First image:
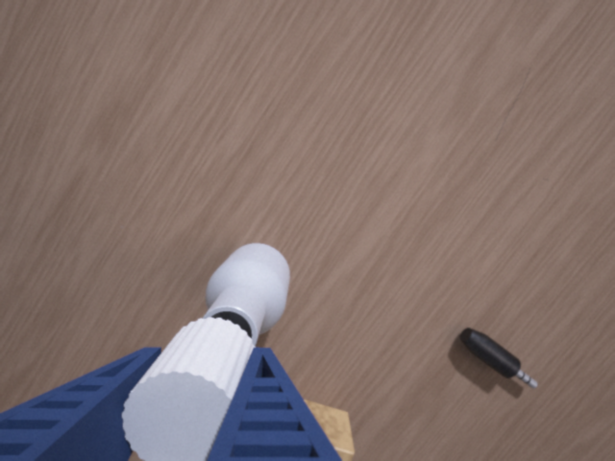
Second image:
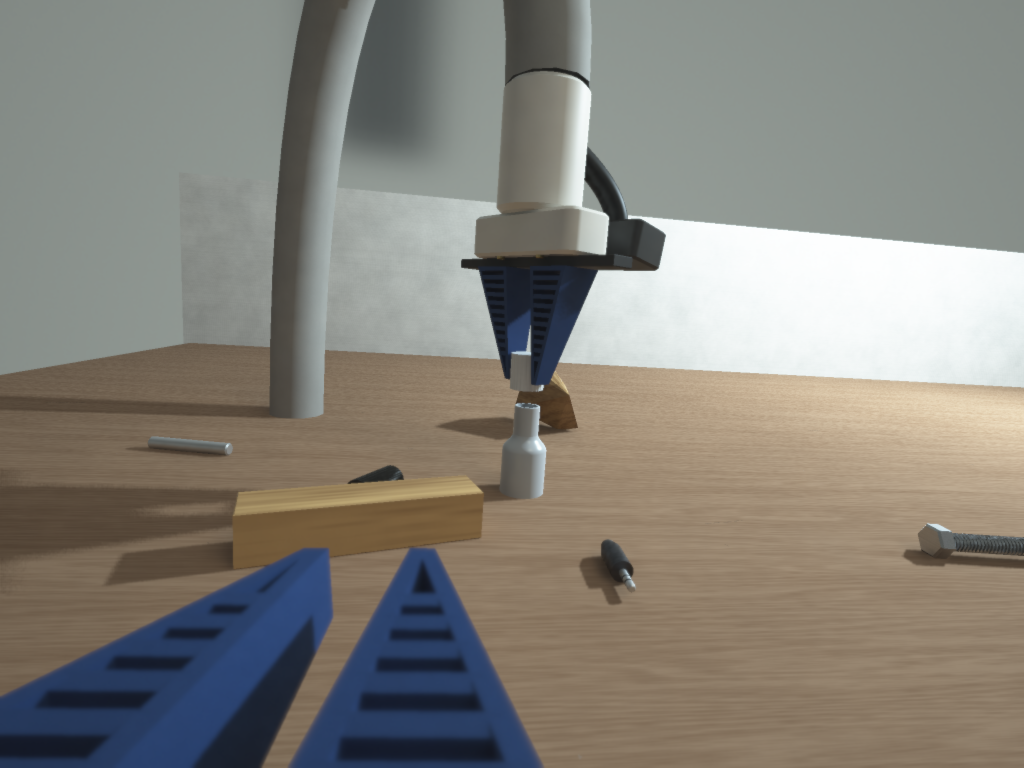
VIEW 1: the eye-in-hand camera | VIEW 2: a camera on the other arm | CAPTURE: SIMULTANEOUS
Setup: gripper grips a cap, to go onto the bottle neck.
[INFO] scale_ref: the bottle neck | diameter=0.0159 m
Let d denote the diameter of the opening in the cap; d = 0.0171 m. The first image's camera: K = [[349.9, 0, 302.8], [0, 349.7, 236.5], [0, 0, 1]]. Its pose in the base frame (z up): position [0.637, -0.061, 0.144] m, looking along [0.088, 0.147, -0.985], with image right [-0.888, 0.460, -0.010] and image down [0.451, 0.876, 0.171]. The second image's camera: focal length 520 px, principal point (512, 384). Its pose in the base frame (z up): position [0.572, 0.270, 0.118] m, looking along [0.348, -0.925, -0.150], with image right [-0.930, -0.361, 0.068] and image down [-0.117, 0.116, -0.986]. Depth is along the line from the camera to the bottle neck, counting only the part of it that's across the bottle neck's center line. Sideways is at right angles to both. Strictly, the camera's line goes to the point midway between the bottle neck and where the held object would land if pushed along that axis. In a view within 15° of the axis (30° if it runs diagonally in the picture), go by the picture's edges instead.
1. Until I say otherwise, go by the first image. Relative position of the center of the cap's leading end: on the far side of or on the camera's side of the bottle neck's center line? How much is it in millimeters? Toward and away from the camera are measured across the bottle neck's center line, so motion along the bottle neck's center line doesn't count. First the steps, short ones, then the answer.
The first image: leading end at (213, 358), bottle neck at (227, 334)
The second image: leading end at (526, 388), bottle neck at (527, 405)
Let g be the gap along the axis, d the offset away from the first image's camera, and s the offset to the right in the first image
s ≈ -0.4 mm
In the first image it looks 6.3 mm out along the axis: 0.47 g + 0.88 d = 6.3
In the second image it looks 10.5 mm out along the axis: 0.98 g - 0.05 d - 0.18 s = 10.5
Solving: g = 10.7 mm, d = 1.4 mm
So: Far side, 1.4 mm
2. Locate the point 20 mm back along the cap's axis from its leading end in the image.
(184, 416)
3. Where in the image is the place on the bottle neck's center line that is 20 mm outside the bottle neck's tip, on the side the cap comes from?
(206, 376)
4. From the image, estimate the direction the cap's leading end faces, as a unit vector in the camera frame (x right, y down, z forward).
[0.01, -0.19, 0.98]
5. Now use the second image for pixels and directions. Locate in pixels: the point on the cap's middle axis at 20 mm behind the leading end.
(528, 356)
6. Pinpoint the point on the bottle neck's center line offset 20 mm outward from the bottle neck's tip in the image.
(529, 374)
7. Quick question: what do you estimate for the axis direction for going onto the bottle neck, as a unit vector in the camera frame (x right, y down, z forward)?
[-0.07, 0.99, 0.15]
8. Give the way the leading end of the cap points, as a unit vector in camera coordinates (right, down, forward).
[-0.05, 0.99, 0.16]
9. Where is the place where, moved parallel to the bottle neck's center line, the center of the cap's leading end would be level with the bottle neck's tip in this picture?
(525, 405)
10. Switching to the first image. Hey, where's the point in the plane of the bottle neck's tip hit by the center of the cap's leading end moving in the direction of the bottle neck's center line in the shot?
(224, 337)
